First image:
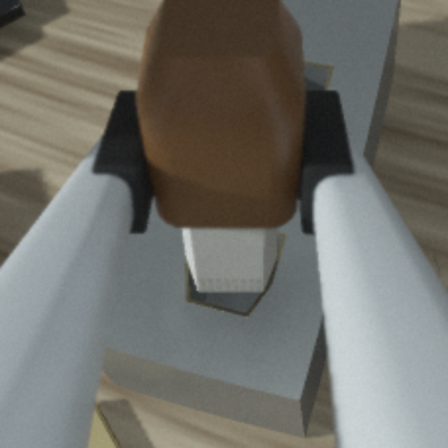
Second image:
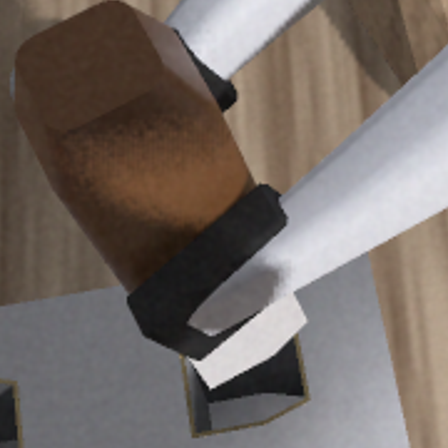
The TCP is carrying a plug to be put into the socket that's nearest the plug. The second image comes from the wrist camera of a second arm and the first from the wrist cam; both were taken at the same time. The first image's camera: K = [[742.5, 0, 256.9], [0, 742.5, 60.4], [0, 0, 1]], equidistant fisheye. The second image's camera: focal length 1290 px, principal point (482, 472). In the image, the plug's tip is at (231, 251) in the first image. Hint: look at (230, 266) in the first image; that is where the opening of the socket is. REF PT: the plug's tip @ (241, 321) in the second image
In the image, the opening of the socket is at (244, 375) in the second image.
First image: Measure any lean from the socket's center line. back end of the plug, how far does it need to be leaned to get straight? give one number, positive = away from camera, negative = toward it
-5°
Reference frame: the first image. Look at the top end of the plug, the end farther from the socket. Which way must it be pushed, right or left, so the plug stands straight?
Left
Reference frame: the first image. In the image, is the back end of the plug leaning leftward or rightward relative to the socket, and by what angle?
Rightward, 6°
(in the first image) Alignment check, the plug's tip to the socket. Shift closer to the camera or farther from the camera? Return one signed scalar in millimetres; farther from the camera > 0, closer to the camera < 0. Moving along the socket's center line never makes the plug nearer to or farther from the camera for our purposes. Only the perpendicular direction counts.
2.1
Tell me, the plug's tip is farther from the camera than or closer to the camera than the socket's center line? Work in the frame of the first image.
Closer
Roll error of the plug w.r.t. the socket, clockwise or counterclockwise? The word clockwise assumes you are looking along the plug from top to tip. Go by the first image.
Counterclockwise
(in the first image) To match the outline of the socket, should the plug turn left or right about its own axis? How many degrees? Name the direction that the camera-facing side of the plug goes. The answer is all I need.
16° left
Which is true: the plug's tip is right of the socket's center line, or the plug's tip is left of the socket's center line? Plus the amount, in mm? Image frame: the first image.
0.8 mm right
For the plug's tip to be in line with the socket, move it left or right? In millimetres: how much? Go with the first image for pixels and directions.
0.8 mm left
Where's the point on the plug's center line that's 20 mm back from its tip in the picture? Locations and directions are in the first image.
(227, 165)
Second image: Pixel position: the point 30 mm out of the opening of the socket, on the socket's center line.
(198, 238)
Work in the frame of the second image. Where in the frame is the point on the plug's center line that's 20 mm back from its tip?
(182, 221)
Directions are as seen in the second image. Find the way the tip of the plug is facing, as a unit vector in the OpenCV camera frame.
[0.12, 0.39, 0.91]
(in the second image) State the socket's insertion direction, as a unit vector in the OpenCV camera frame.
[-0.02, 0.38, 0.92]
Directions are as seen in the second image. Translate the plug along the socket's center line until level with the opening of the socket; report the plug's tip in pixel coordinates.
(253, 361)
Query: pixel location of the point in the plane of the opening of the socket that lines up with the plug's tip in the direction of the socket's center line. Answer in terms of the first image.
(238, 277)
